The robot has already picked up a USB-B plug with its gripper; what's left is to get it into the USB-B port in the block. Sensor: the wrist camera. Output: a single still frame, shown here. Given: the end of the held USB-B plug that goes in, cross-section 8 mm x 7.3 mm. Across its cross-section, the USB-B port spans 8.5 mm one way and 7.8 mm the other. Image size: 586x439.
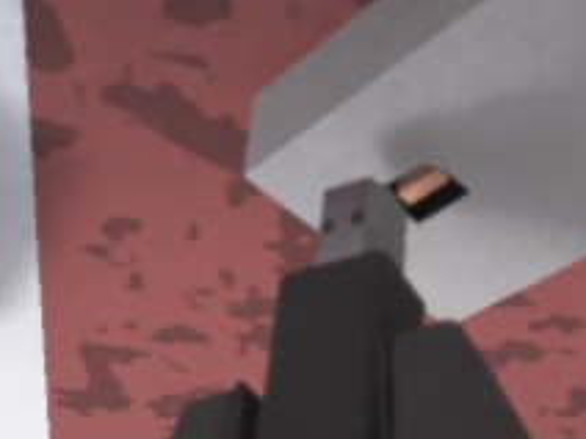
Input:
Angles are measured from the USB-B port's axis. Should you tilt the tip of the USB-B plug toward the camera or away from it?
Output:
away
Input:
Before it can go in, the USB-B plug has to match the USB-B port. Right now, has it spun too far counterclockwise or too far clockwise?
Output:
clockwise
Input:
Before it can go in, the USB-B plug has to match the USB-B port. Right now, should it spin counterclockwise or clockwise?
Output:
counterclockwise
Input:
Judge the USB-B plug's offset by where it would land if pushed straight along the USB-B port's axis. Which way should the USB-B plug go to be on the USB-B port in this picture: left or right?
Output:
right
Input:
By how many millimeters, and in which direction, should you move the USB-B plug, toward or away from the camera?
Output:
6.5 mm away from the camera
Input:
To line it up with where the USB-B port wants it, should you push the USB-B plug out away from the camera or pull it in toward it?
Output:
Push out
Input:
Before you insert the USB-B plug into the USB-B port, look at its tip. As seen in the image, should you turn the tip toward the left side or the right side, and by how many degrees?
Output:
The left side, 2.2 degrees
